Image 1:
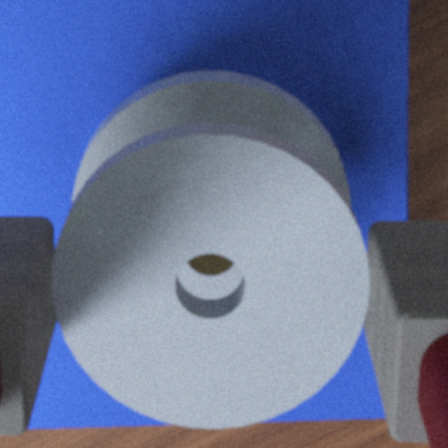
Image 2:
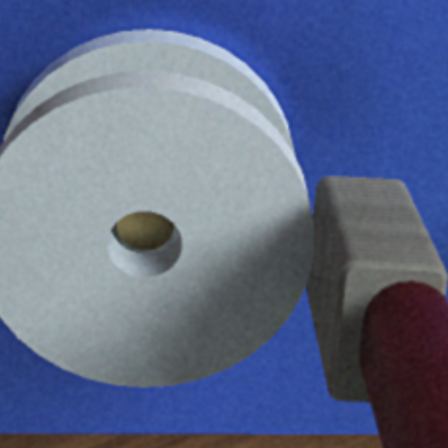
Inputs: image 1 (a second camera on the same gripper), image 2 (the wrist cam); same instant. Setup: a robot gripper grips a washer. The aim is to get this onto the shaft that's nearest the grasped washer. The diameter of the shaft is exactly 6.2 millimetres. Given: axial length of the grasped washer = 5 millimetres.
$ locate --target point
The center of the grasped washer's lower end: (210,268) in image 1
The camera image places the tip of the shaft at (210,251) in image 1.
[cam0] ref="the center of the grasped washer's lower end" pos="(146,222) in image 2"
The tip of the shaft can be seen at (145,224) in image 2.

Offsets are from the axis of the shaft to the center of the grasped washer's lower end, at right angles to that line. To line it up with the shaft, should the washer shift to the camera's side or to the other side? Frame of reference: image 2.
the other side

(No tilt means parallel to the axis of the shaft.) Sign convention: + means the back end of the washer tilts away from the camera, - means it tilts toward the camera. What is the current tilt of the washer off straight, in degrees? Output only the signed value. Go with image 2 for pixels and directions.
+2

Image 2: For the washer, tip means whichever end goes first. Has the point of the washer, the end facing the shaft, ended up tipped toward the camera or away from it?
Toward the camera

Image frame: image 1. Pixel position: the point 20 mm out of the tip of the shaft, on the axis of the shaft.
(209,343)

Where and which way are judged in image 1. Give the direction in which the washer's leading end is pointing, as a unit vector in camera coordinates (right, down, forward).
[0.02, -0.22, 0.98]

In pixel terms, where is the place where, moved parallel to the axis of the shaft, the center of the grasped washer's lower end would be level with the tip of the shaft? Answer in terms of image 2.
(146,214)

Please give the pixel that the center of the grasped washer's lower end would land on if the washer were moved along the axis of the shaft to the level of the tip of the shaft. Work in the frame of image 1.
(210,261)
